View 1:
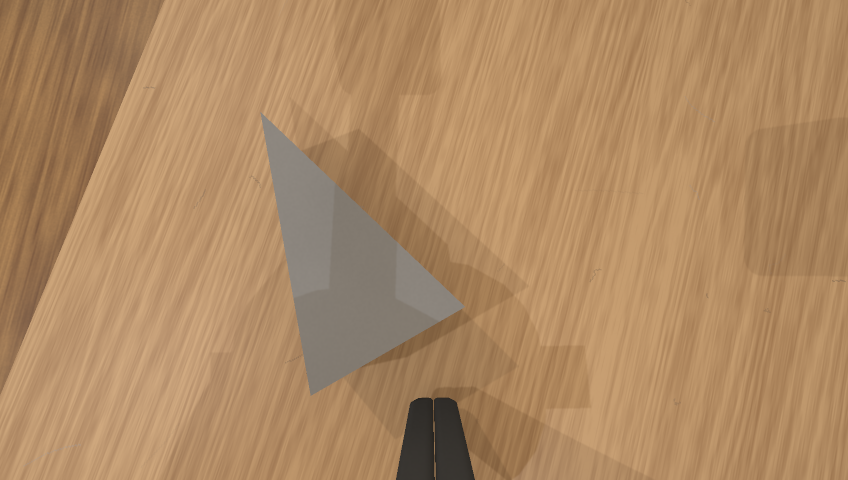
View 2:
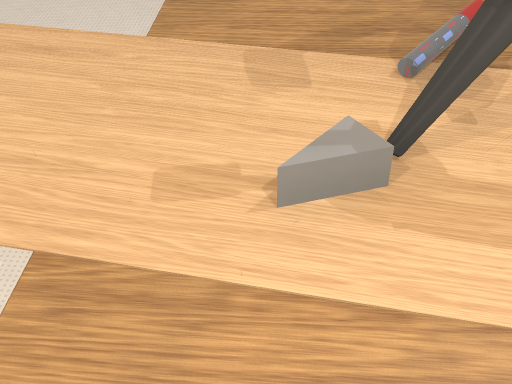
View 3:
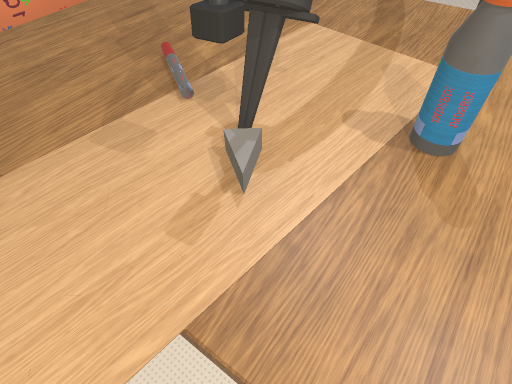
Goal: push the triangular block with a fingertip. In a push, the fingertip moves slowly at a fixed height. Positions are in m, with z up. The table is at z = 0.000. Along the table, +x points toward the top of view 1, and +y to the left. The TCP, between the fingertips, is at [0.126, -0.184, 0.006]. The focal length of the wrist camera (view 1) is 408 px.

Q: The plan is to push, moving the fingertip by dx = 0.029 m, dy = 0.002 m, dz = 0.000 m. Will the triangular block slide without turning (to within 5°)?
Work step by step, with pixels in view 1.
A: The push goes from [433, 407] to [425, 300].
In view 1, it goes mostly up.
The center of mass is at [354, 270]. Projected to the push's height, it's at [360, 272].
The push's line passes right of the center of mass.
Pushing up, right of the center of mass, turns it counterclockwise.
Answer: No
